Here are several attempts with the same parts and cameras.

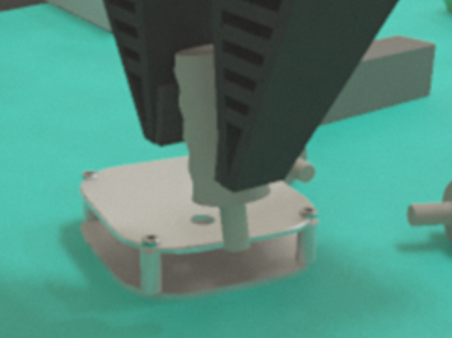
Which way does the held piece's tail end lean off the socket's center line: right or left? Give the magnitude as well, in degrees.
8° left

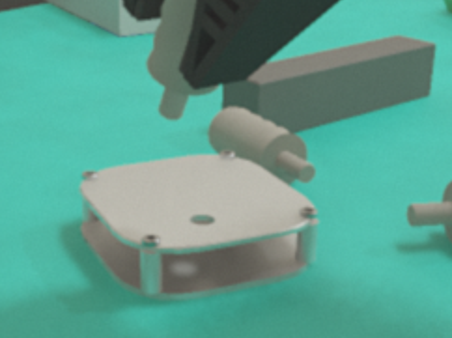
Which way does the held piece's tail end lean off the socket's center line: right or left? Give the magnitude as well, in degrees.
15° right

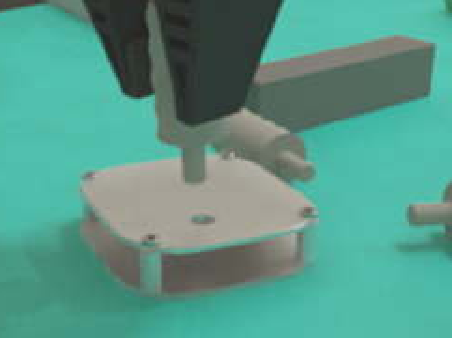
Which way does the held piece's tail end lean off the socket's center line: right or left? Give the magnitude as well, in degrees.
4° left

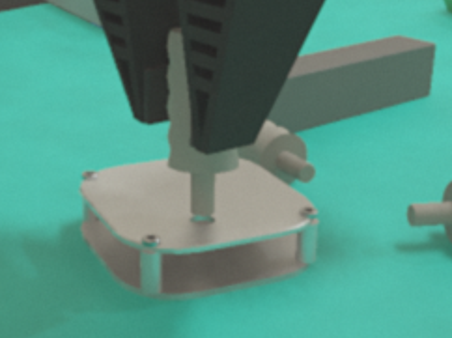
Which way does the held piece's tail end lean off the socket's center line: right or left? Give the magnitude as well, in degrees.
0°

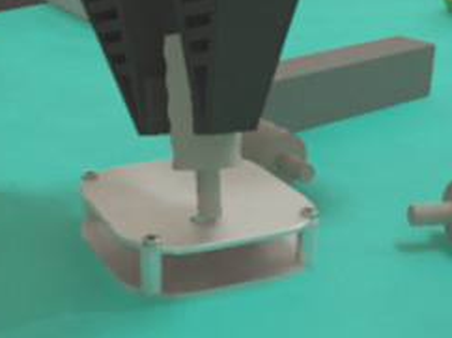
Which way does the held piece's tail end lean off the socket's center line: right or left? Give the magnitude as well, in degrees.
5° left

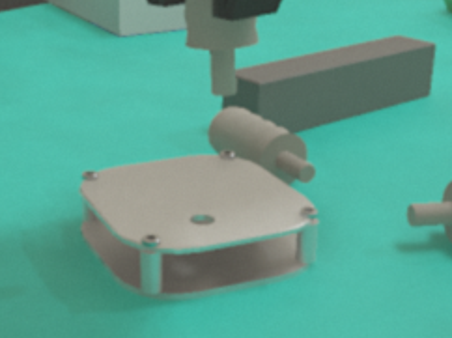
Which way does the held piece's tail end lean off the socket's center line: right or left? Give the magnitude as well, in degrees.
4° left

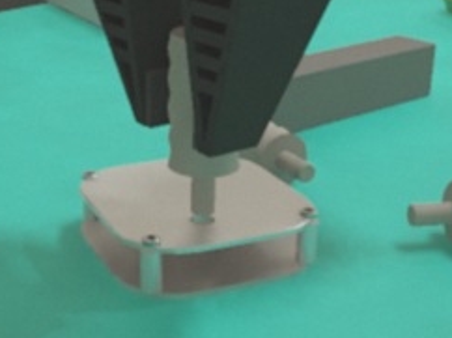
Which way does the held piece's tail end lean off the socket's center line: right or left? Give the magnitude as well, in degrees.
0°

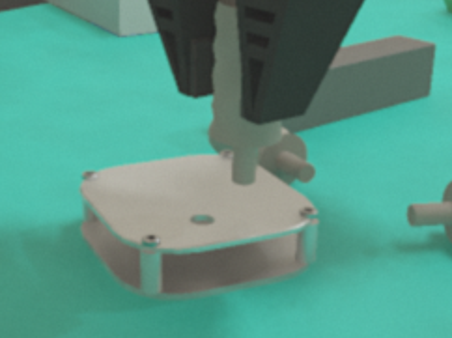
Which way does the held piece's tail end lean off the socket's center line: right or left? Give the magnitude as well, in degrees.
1° right
